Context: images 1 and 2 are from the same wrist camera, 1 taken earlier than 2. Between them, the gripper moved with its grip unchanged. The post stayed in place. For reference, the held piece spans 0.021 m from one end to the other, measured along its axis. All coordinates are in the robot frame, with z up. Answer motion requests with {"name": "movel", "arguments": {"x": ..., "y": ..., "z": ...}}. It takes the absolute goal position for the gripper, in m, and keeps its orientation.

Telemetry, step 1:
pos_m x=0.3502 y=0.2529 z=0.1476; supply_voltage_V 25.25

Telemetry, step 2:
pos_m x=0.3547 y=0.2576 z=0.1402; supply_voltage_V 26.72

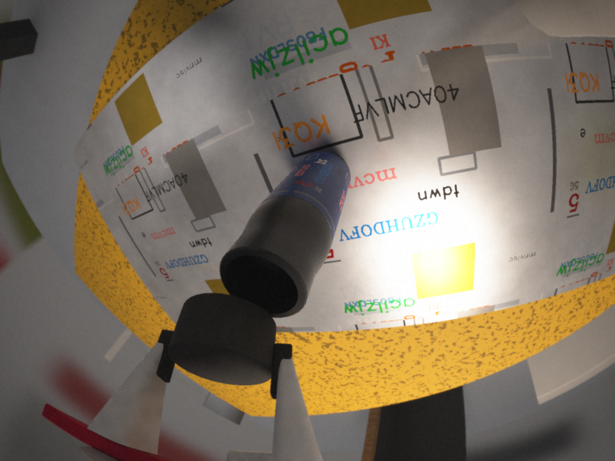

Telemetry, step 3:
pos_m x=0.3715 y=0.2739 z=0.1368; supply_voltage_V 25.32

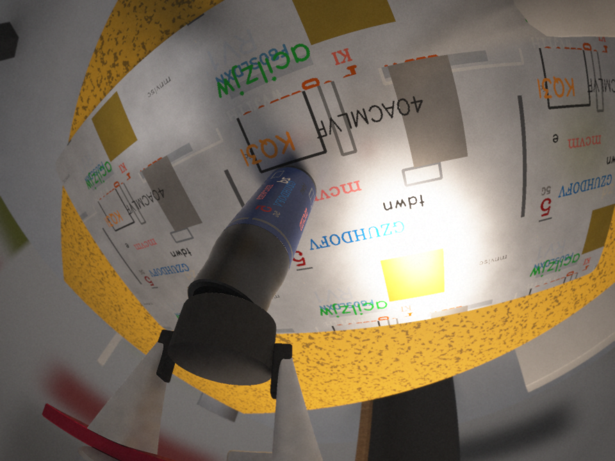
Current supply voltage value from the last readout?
25.32 V

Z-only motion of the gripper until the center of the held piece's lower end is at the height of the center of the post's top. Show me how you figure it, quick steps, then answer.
Now at x=0.3715 y=0.2739 z=0.1368
Move by x=0.0000 y=0.0000 z=-0.0040
x: 0.3715 + 0.0000 = 0.3715
y: 0.2739 + 0.0000 = 0.2739
z: 0.1368 - 0.0040 = 0.1328
So: {"name": "movel", "arguments": {"x": 0.3715, "y": 0.2739, "z": 0.1328}}
